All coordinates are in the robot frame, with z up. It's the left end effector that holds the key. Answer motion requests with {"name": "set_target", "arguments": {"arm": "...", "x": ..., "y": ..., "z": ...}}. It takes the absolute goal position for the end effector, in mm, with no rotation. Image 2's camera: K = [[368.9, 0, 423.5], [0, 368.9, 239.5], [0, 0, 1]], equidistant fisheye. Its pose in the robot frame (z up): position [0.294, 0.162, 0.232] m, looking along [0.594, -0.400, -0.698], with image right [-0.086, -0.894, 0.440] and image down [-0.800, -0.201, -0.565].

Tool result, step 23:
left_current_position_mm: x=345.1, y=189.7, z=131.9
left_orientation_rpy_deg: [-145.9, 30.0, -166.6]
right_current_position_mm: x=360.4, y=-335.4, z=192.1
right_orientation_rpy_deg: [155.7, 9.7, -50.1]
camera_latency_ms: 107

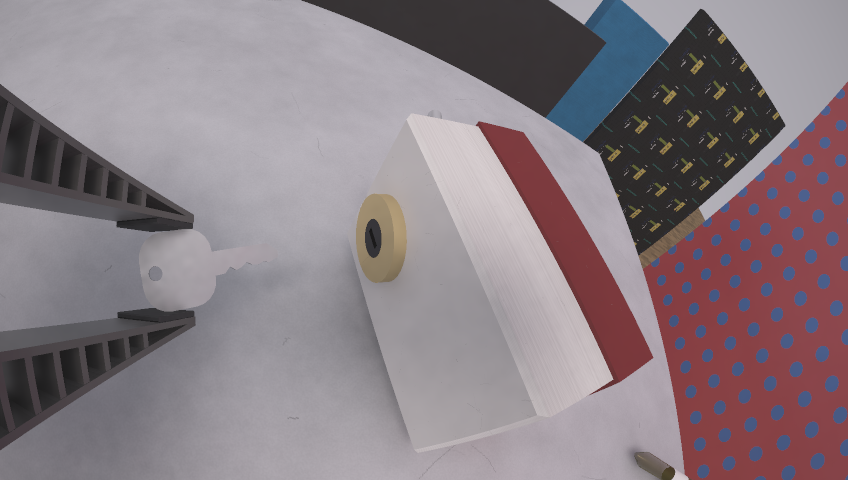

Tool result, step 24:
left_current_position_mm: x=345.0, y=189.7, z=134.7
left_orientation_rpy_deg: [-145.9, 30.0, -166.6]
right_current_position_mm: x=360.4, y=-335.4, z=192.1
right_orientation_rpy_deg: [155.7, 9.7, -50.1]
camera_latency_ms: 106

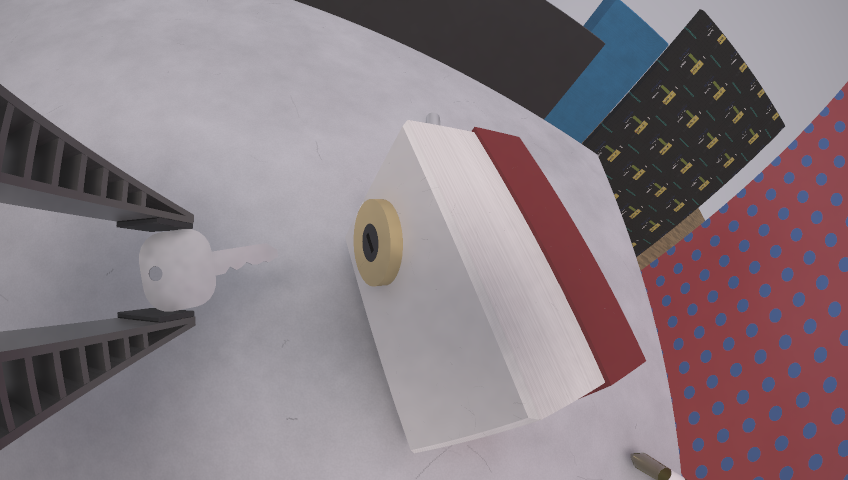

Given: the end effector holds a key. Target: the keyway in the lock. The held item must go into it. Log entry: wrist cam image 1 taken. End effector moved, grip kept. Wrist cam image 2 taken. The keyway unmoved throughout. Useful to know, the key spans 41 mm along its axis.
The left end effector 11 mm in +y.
{"name": "set_target", "arguments": {"arm": "left", "x": 345.0, "y": 200.7, "z": 134.7}}
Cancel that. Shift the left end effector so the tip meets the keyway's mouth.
{"name": "set_target", "arguments": {"arm": "left", "x": 356.1, "y": 159.9, "z": 134.9}}
